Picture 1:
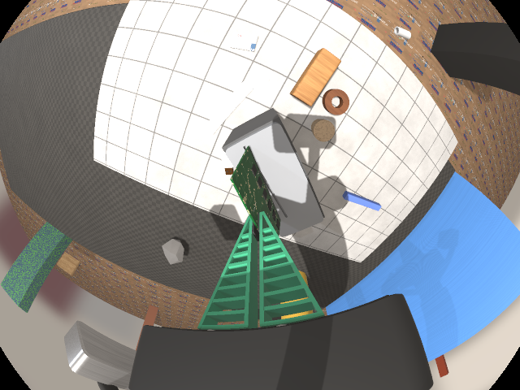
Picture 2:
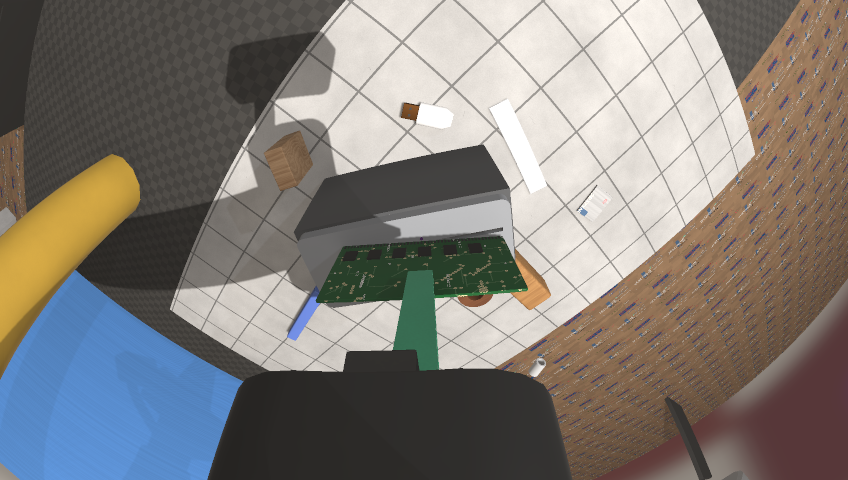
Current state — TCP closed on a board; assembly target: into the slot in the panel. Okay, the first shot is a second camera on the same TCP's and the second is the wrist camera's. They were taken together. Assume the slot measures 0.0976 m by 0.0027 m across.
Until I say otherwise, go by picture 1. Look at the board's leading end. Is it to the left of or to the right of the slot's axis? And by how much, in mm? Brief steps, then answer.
Leading end at (266, 187), slot at (268, 185)
Gap along the axis ≈ 1.1 mm
Pushed straight in, it lands at (266, 186)
Its miss has a component of 1.9 px to the left
Scale that way ≈ 0.96 px/mm
Offset = 1.9 / 0.96 = 2.0 mm
Answer: left, 2.0 mm
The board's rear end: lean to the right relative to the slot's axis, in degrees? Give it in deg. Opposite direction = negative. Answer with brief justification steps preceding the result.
Leading end at (266, 187)
50 mm back along its center line: (259, 220)
If it were straight, that would be at (267, 218)
The difference has a component of 9.0 px to the left
At about 1.21 px/mm, that's 9.0 / 1.21 = 7.4 mm
Its rear end leans asin(7.4 / 50) = 9° that way, so its leading end points to the right
Answer: -9
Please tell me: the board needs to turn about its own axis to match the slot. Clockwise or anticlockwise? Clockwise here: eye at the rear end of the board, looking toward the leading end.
anticlockwise
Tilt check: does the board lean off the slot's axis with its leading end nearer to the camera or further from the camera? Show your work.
Leading end at (266, 187)
50 mm back along its center line: (259, 220)
If it were straight, that would be at (267, 218)
The difference has a component of 2.9 px further from the camera
At about 0.92 px/mm, that's 2.9 / 0.92 = 3.2 mm
Its rear end leans asin(3.2 / 50) = 4° that way, so its leading end points nearer to the camera
Answer: nearer
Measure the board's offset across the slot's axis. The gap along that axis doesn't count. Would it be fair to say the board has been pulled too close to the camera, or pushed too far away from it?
pushed
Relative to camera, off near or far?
Far
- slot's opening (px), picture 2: (422, 244)
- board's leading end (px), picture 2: (422, 242)
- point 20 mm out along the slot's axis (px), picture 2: (423, 264)
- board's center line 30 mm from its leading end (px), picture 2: (421, 266)
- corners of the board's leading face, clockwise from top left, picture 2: (347, 245), (498, 235), (498, 238), (347, 248)
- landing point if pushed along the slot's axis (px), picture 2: (422, 241)
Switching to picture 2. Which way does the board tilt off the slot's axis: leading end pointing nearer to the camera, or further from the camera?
further
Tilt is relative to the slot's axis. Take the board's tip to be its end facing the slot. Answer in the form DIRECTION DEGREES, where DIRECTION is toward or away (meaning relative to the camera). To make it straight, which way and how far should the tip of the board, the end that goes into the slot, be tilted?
toward 9
